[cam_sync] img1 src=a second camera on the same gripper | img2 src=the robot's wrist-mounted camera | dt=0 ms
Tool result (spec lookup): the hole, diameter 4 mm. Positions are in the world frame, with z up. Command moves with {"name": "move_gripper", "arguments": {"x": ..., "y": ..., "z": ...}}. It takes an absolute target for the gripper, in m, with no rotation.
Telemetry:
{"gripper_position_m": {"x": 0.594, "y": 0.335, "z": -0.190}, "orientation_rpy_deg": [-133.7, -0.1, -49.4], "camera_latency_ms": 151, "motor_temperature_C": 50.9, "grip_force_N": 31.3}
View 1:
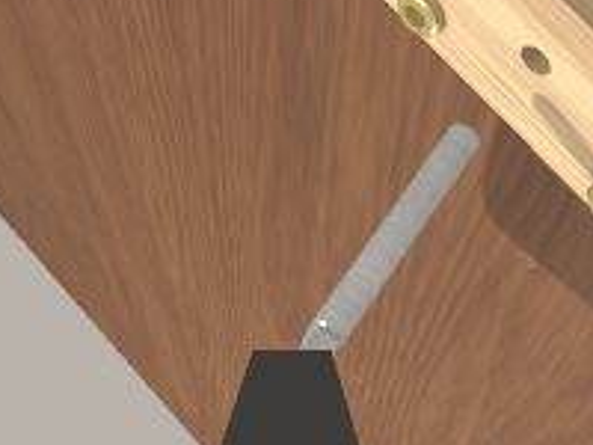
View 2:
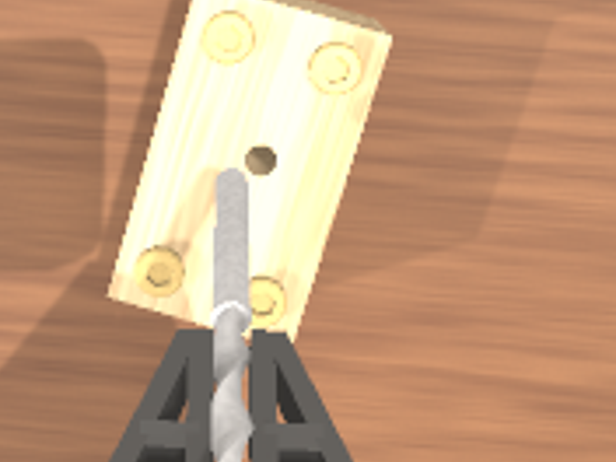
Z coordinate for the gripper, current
-0.190
